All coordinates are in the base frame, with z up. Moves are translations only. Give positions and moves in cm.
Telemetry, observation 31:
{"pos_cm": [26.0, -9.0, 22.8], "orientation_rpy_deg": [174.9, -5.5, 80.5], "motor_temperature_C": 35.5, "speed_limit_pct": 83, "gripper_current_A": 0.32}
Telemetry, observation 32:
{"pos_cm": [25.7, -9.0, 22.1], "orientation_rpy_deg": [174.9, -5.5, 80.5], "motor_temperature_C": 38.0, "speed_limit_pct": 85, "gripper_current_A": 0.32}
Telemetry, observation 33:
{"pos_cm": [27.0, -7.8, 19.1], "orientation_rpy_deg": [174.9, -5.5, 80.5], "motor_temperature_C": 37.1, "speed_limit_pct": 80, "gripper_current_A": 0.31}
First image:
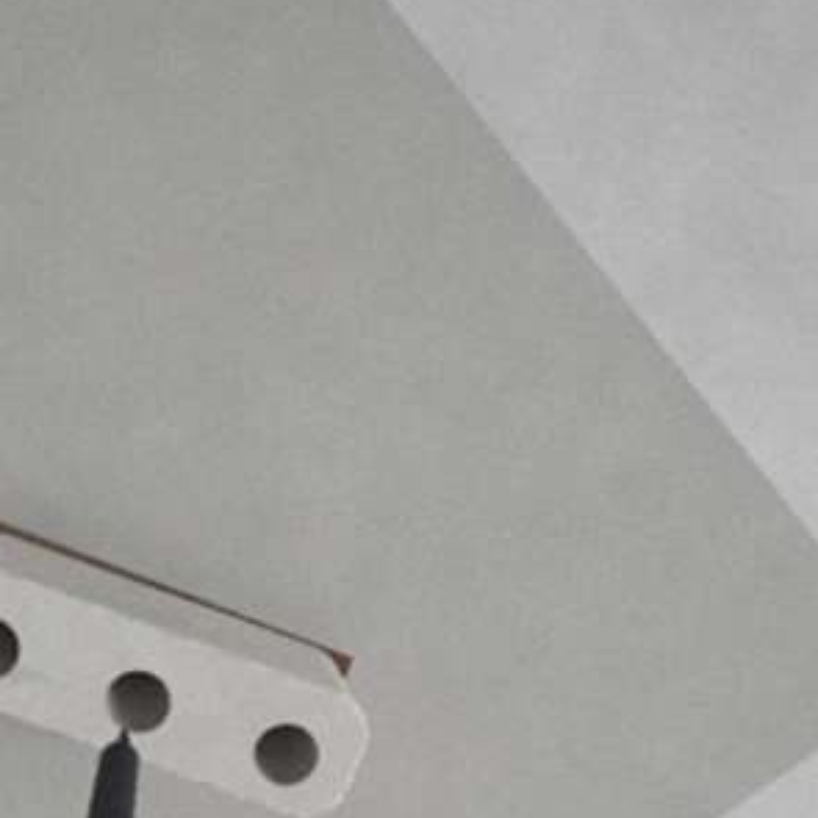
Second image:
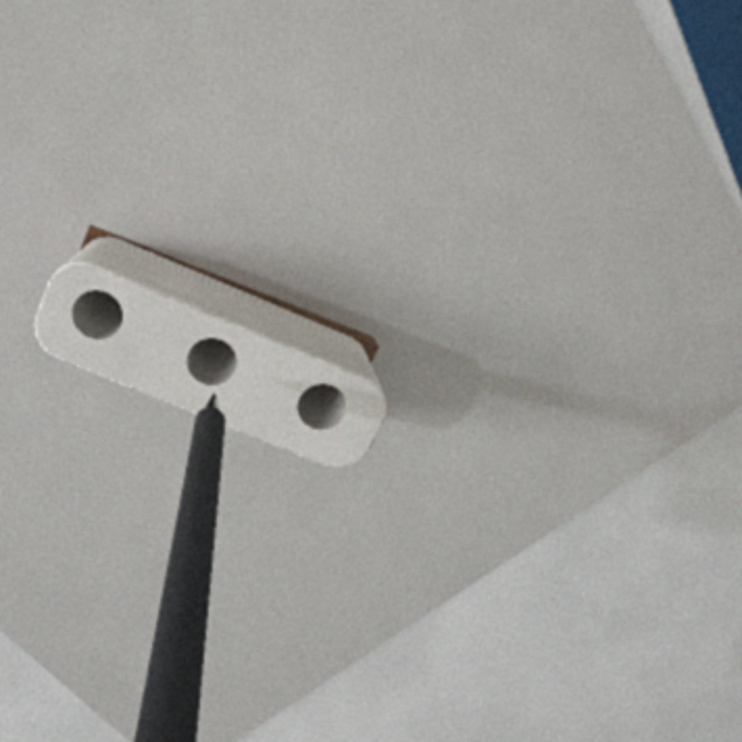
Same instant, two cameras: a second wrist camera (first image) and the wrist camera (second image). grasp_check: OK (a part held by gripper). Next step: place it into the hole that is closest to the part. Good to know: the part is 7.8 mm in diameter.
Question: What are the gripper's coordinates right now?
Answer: [27.0, -7.8, 19.1]
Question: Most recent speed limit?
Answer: 80%
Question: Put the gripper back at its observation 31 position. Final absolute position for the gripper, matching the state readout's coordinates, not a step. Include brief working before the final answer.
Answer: Now at [27.0, -7.8, 19.1]
Move by [-1.0, -1.2, 3.7]
x: 27.0 - 1.0 = 26.0
y: -7.8 - 1.2 = -9.0
z: 19.1 + 3.7 = 22.8
=> [26.0, -9.0, 22.8]
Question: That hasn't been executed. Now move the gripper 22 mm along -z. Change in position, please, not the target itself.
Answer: [0.0, 0.0, -2.2]
